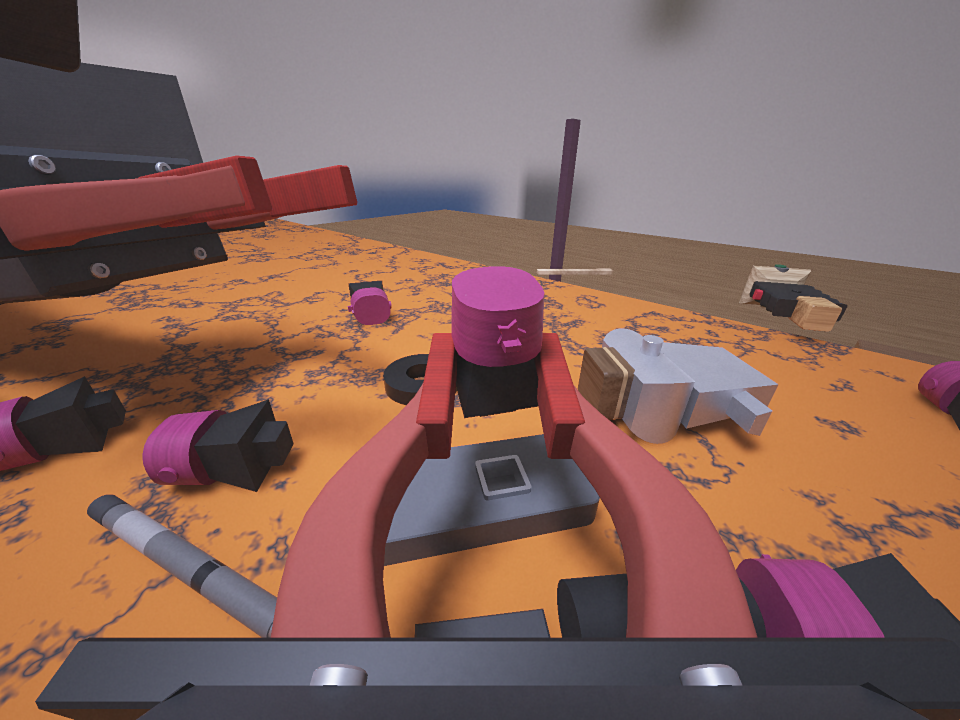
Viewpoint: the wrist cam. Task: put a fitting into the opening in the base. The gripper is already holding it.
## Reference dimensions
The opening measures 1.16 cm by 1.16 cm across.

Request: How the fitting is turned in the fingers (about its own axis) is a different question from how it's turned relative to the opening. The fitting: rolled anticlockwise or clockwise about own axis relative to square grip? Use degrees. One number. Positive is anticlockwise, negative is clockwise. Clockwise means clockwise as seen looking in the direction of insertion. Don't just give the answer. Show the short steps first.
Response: Across its bottom, its midline runs from (476, 404) to (510, 399)
Square in the fingers, that would run from (475, 401) to (510, 401)
So it's rolled about 12° anticlockwise
Final answer: 12

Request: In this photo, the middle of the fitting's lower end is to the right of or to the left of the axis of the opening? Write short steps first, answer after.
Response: Bottom at (493, 401), opening at (502, 474)
Gap along the axis ≈ 23.8 mm
Pushed straight in, it lands at (491, 462)
Its miss has a component of 12.0 px to the left
Scale that way ≈ 3.15 px/mm
Offset = 12.0 / 3.15 = 3.8 mm
Final answer: left

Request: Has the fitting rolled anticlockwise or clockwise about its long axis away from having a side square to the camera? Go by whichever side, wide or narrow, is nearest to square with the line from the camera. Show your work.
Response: Across its bottom, its midline runs from (476, 404) to (510, 399)
Square to the camera, that would run from (475, 401) to (510, 402)
So it's rolled about 15° anticlockwise
Final answer: anticlockwise

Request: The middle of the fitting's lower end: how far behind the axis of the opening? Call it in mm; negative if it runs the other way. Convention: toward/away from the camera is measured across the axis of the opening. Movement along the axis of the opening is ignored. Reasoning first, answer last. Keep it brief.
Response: Bottom at (493, 401), opening at (502, 474)
Gap along the axis ≈ 23.8 mm
Pushed straight in, it lands at (491, 462)
Its miss has a component of 11.2 px away from the viewer
Scale that way ≈ 2.34 px/mm
Offset = 11.2 / 2.34 = 4.8 mm
Final answer: 4.8

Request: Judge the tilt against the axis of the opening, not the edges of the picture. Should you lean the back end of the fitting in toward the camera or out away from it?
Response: away

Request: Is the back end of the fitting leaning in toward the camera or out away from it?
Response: toward
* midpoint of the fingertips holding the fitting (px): (494, 350)
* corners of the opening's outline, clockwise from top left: (480, 463), (514, 458), (526, 485), (488, 491)
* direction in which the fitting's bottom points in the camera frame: [0.00, 0.80, 0.60]
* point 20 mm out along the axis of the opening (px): (505, 423)
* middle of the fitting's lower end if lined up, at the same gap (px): (506, 412)
